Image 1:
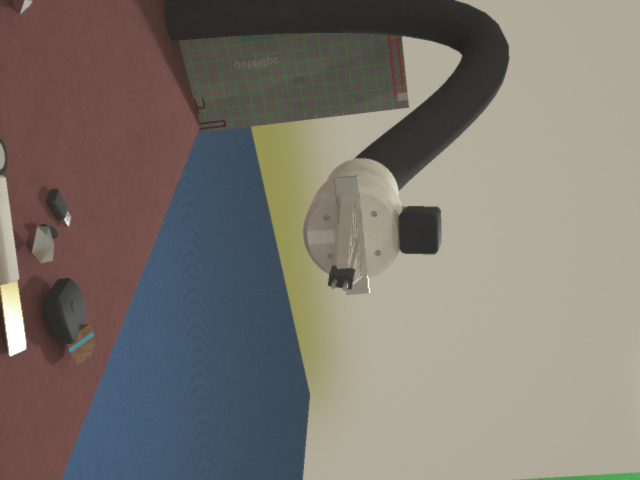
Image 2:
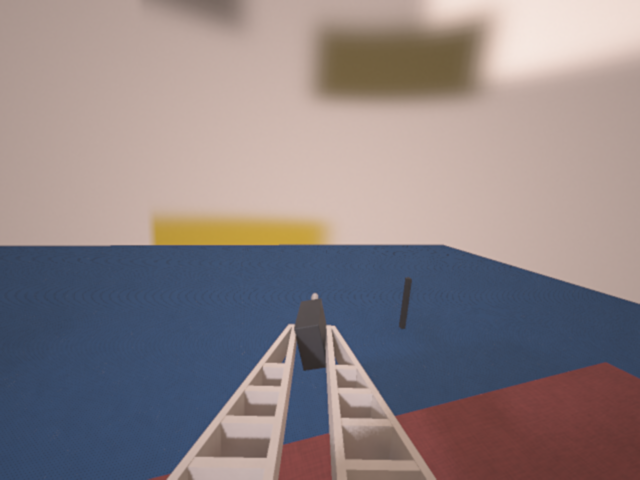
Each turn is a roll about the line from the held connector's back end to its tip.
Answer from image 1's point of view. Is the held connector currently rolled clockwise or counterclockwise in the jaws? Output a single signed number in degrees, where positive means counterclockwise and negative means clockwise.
-14

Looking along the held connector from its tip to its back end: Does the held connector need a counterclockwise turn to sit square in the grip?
Yes

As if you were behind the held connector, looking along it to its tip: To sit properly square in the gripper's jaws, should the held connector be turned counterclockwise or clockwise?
Clockwise

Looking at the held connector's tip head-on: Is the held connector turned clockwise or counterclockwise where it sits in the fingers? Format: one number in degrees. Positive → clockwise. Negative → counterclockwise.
14
